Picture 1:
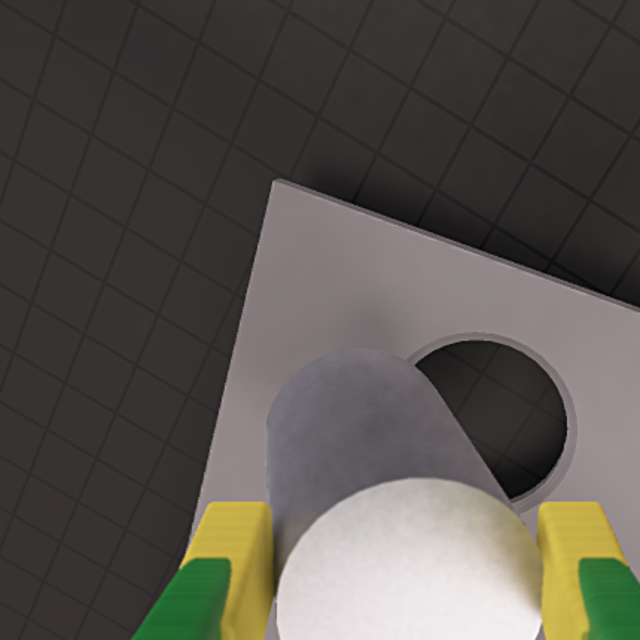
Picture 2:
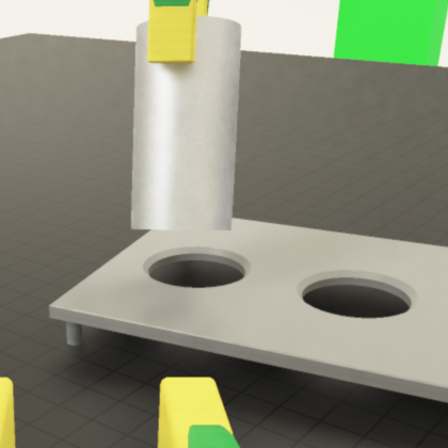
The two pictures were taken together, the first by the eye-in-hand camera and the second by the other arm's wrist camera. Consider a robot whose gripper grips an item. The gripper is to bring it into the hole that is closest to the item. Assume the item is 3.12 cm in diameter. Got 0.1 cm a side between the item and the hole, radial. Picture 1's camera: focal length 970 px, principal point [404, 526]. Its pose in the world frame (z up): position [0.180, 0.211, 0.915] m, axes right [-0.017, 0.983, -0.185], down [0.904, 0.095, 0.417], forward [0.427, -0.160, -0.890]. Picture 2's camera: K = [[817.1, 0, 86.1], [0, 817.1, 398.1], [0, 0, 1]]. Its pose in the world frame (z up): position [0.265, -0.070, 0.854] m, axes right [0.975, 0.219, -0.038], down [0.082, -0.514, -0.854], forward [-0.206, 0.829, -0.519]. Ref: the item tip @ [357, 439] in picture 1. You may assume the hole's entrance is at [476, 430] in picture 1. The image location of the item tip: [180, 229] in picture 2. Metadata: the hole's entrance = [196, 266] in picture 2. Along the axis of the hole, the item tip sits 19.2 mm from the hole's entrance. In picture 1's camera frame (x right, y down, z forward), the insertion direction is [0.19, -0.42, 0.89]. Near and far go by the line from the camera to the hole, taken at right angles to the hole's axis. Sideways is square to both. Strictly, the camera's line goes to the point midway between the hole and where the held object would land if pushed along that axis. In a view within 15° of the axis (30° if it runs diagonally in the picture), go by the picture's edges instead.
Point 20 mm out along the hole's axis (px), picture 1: [462, 470]
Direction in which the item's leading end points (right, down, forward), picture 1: [-0.15, -0.40, 0.90]
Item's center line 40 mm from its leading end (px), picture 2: [186, 94]
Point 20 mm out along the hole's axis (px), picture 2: [198, 209]
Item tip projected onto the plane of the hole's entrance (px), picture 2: [179, 286]
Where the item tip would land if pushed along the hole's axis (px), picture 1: [381, 404]
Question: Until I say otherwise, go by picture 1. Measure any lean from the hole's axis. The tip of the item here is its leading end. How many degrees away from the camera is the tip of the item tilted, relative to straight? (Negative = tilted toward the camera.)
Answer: 9°
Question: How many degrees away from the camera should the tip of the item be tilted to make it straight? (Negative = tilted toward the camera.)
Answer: -9°
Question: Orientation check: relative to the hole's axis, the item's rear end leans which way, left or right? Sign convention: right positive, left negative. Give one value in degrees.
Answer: 17
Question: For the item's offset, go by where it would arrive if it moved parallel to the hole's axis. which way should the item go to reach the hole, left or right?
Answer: right
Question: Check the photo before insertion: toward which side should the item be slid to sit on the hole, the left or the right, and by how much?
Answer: The right, 17.9 mm
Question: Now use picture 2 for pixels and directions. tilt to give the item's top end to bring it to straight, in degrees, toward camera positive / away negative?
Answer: +19°
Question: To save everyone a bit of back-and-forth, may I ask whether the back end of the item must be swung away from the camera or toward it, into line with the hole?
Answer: Toward
